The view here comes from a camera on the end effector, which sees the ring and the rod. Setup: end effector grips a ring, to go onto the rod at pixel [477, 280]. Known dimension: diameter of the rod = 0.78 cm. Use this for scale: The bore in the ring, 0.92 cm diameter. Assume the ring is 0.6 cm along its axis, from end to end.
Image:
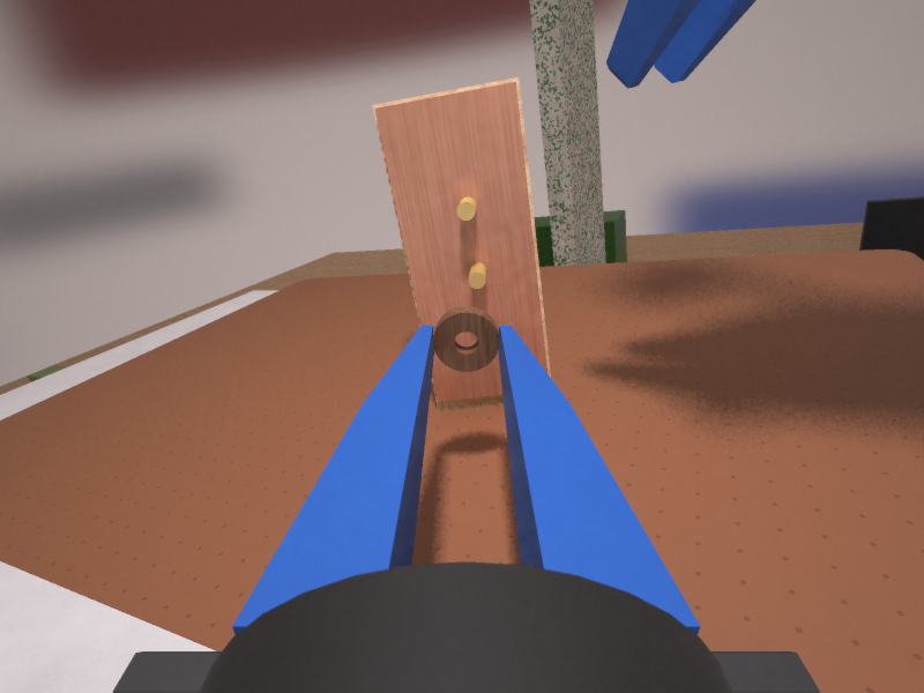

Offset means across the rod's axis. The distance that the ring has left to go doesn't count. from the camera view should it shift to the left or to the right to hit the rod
to the right
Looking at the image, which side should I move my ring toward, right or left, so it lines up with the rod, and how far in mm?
Right, 1.2 mm
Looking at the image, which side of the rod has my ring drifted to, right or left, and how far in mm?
Left, 1.2 mm
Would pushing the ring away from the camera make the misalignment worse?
Yes
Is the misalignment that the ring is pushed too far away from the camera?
Yes
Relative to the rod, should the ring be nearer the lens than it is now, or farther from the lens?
Nearer
